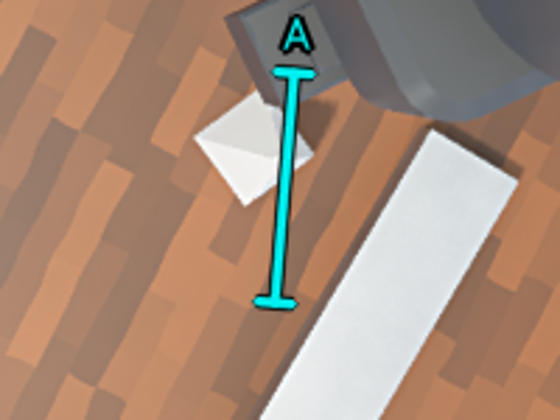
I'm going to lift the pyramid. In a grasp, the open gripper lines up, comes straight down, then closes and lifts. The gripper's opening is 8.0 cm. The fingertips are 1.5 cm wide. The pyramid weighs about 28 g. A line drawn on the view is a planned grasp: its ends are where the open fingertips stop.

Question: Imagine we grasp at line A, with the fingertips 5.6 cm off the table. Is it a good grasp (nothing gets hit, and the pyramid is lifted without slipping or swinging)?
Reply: Yes
